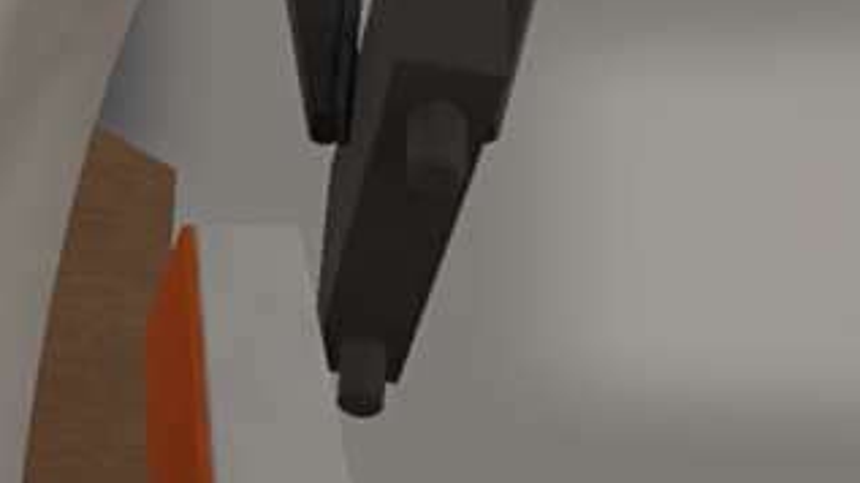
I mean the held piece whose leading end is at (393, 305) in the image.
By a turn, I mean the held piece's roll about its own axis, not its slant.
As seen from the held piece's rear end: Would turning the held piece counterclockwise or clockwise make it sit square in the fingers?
clockwise
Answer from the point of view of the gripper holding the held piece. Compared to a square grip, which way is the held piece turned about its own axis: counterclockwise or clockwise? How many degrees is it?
13 degrees counterclockwise
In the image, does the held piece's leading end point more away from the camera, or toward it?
toward
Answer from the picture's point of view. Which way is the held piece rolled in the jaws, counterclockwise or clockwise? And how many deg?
13 degrees clockwise
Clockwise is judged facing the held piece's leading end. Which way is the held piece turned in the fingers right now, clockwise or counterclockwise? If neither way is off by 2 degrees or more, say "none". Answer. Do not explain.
clockwise
